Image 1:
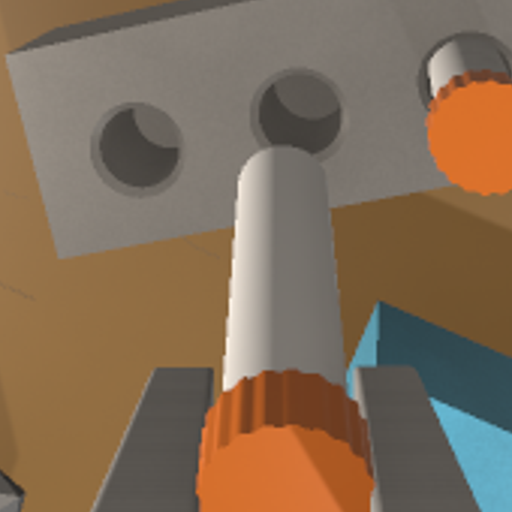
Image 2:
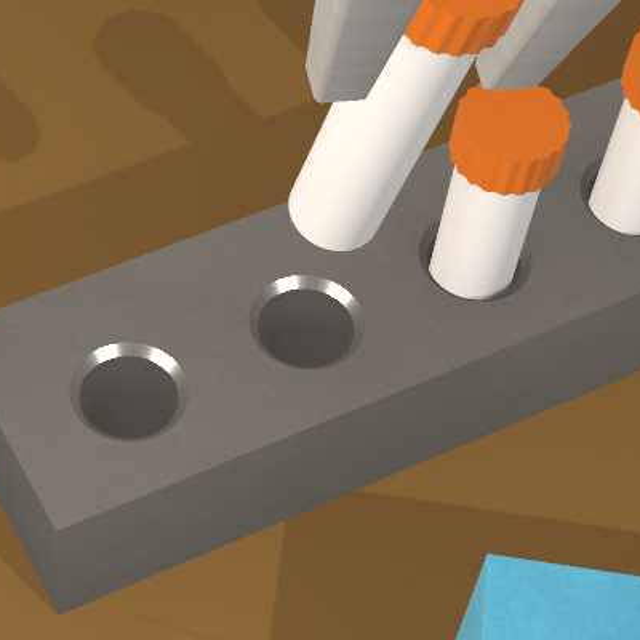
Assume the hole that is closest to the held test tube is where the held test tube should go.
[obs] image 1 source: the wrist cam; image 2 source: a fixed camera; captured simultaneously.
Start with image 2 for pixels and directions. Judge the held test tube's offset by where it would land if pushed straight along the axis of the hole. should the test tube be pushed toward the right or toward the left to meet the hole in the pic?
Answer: toward the left
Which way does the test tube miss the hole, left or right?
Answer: right
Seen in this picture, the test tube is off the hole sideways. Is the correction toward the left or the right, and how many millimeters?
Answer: Toward the left, 1 mm
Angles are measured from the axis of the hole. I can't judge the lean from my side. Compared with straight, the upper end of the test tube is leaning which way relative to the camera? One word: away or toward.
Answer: toward
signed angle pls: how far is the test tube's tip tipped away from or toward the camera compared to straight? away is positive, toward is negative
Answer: +7°
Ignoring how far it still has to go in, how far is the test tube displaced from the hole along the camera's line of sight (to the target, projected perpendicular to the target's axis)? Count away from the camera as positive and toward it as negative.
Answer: -2 mm
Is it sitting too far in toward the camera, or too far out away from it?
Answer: Too far in toward the camera
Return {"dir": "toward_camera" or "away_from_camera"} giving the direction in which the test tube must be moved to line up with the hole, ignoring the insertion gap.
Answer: {"dir": "away_from_camera"}
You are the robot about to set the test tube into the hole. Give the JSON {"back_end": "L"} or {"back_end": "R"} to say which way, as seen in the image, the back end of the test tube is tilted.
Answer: {"back_end": "R"}
